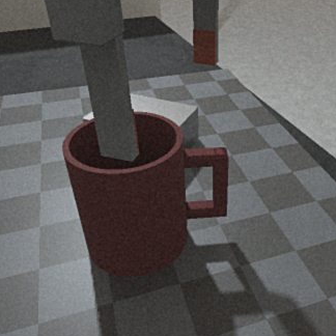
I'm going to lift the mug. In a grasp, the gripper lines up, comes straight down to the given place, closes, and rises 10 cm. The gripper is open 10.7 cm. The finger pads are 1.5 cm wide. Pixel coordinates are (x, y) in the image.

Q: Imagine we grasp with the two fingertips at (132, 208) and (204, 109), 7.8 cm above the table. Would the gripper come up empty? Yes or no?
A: Yes
